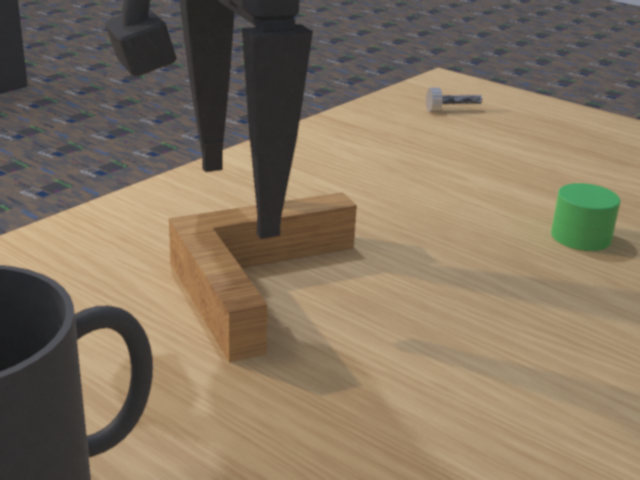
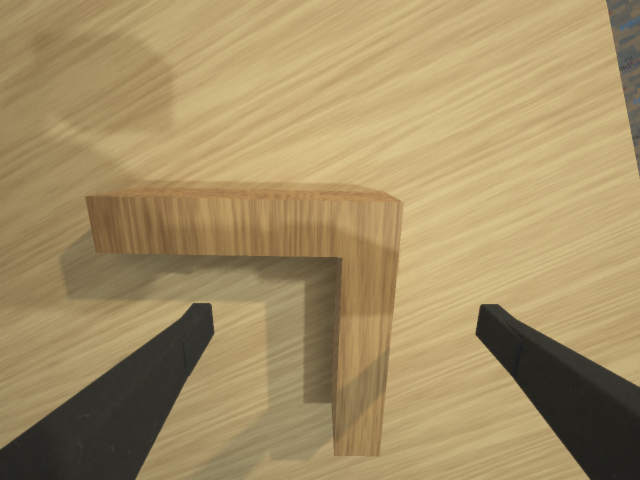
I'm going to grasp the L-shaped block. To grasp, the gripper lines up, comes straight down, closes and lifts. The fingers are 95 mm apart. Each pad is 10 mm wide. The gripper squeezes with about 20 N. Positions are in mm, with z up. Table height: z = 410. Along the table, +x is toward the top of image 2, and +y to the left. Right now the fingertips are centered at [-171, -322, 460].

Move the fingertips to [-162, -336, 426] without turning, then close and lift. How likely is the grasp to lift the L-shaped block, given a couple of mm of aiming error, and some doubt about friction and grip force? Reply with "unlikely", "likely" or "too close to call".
likely

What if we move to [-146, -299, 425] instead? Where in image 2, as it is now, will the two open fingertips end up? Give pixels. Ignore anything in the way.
[184, 229] and [394, 230]

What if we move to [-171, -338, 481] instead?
[245, 355] and [567, 355]

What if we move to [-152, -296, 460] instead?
[132, 270] and [409, 271]

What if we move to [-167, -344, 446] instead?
[280, 292] and [516, 293]

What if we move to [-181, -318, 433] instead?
[227, 307] and [435, 307]

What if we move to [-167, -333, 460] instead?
[244, 308] and [510, 308]

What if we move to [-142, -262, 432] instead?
[87, 222] and [313, 224]
